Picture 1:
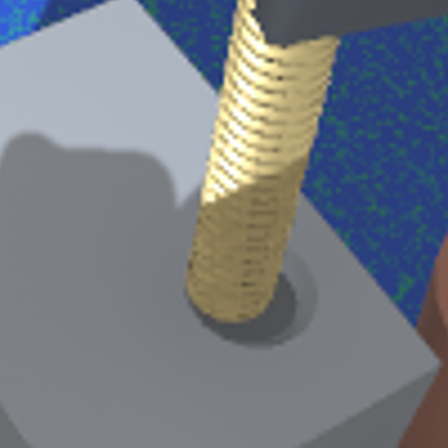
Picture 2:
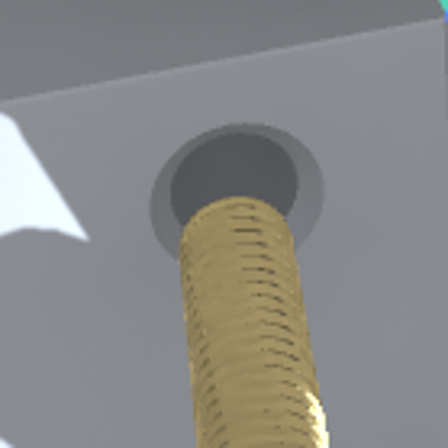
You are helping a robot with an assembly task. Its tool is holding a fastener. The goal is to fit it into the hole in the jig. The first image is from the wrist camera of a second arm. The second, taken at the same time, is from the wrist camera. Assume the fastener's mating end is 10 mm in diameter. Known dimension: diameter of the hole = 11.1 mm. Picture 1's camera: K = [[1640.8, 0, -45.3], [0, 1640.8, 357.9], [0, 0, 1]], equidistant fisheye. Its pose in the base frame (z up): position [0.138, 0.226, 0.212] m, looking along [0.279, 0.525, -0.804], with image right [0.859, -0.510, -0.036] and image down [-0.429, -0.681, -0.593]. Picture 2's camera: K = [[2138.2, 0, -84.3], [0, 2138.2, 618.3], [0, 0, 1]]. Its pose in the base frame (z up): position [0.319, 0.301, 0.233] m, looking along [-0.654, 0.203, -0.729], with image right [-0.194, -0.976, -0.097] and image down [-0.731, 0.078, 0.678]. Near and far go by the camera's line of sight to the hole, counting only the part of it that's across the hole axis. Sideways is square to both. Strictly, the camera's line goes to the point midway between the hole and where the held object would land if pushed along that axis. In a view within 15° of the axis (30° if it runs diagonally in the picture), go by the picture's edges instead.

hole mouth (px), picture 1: [251, 289]
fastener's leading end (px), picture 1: [229, 287]
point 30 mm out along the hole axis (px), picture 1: [306, 120]
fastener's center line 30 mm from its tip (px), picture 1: [271, 101]
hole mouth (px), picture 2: [236, 201]
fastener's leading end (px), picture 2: [234, 243]
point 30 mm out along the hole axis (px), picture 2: [289, 406]
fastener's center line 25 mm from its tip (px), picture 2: [257, 414]
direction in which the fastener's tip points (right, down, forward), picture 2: [0.04, -0.67, 0.74]
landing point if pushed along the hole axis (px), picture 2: [232, 232]
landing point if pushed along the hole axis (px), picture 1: [226, 295]

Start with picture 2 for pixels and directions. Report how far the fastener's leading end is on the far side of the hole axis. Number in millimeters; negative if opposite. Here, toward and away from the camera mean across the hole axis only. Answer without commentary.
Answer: 2.9

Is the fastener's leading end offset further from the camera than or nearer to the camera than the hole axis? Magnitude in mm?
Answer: further, 2.9 mm

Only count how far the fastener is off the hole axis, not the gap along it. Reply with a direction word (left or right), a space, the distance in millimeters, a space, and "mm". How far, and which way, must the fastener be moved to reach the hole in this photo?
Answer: right 1.0 mm

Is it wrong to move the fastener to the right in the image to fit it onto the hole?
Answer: No

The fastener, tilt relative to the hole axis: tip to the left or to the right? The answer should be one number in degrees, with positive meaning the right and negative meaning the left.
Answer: 3
